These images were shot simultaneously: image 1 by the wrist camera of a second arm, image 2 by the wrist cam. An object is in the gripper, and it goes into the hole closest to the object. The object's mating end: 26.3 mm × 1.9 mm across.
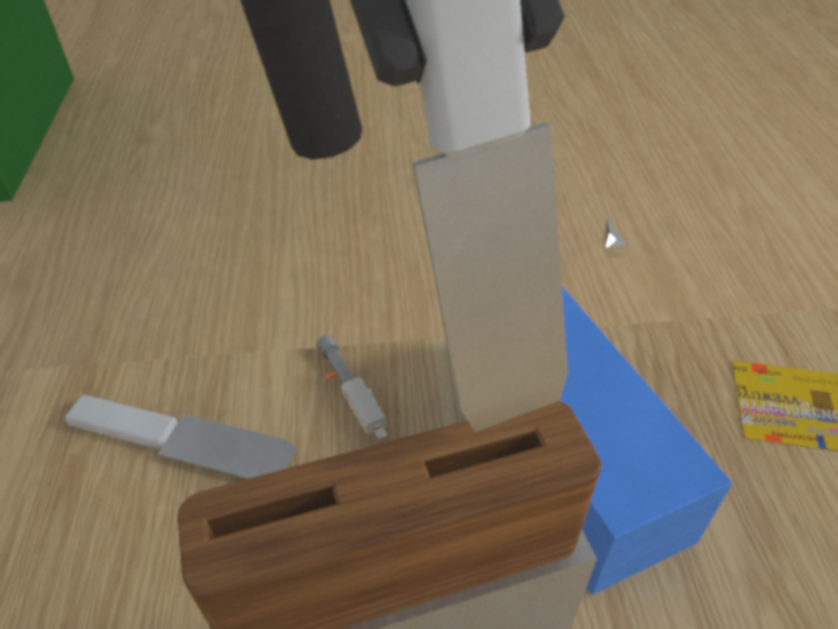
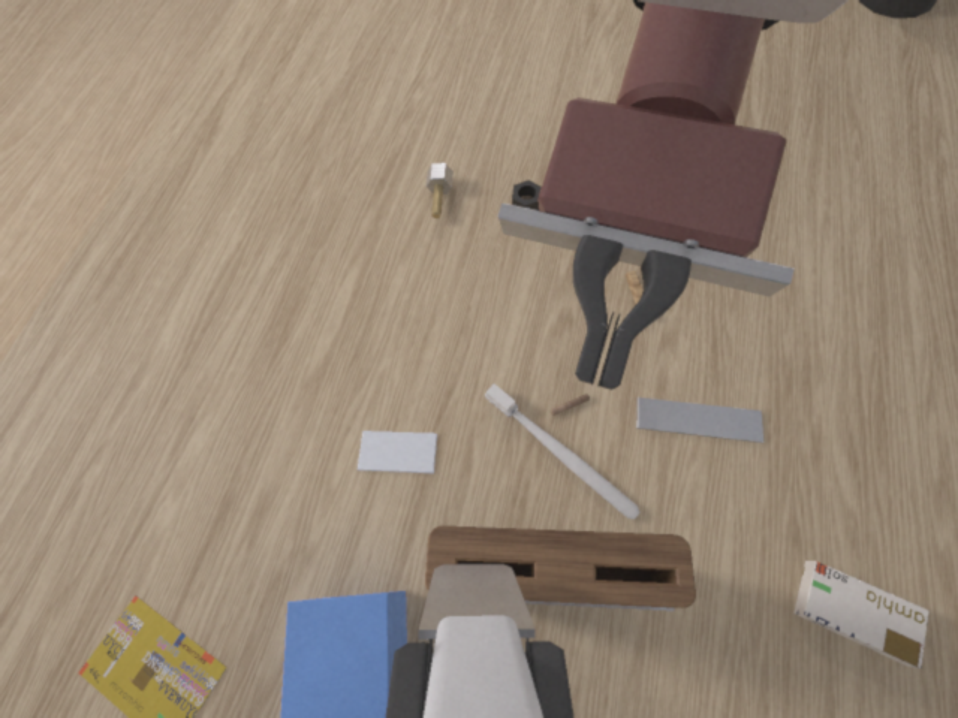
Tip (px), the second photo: (472,566)
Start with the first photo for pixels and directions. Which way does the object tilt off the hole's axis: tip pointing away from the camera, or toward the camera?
Toward
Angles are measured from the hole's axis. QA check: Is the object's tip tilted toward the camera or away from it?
The tip is tilted 9° toward the camera.
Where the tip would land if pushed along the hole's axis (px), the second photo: (475,566)
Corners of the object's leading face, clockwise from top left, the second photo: (442,564), (503,564), (503,567), (442,567)
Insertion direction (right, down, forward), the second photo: [0.07, 0.39, 0.92]
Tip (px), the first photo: (517,414)
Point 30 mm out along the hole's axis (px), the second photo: (491,567)
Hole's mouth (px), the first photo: (483,451)
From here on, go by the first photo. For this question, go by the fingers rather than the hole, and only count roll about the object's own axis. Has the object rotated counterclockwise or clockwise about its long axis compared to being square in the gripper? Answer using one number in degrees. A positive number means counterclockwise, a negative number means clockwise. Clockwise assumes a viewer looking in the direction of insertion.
0
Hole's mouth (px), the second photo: (495,568)
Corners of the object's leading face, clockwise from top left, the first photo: (473,429), (558,397), (560,400), (475,432)
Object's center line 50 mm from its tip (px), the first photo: (492,227)
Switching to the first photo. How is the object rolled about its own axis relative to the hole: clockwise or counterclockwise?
Counterclockwise
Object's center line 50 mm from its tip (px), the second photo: (475,610)
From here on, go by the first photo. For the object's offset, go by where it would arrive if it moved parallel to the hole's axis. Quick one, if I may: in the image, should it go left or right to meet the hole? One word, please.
left
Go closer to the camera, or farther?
Closer.
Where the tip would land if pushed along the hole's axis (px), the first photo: (512,445)
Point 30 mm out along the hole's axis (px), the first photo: (491,373)
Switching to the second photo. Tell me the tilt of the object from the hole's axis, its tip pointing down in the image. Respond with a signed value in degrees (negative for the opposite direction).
-13
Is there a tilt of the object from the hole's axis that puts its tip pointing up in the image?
Yes
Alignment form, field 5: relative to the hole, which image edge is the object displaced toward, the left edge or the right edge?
Left edge
